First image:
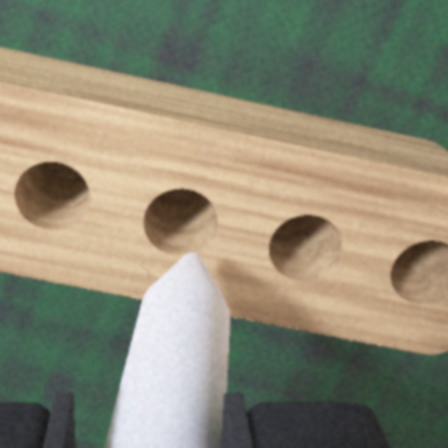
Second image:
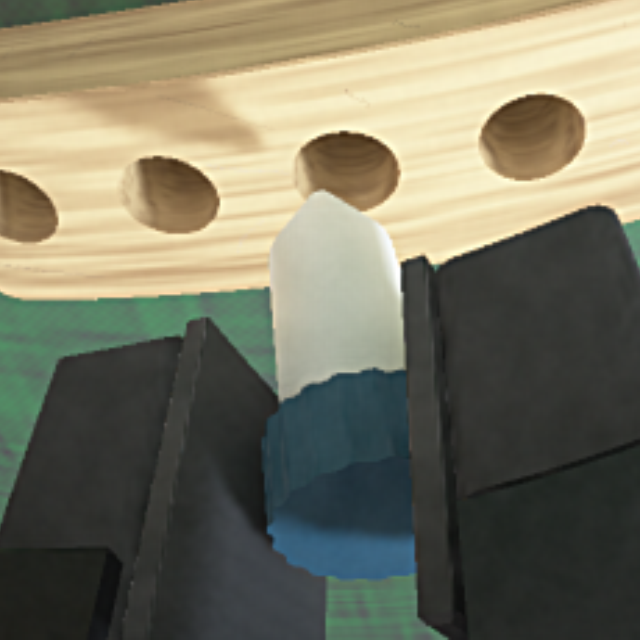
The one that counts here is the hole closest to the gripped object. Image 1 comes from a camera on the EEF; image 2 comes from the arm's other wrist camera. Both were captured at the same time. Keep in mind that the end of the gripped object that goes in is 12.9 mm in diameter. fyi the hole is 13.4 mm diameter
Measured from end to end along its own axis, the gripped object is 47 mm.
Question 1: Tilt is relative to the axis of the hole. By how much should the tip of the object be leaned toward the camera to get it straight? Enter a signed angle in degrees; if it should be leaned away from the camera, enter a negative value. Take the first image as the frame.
-3.2°

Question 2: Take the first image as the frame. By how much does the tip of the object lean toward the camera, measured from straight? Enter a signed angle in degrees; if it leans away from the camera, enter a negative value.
3.2°

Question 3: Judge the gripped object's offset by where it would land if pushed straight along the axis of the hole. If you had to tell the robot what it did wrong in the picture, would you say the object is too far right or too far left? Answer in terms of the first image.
I'd say it's too far right.

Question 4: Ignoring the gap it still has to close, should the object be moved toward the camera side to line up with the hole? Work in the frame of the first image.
Yes

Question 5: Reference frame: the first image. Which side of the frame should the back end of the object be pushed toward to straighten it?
Right

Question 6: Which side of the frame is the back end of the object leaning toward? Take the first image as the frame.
Left
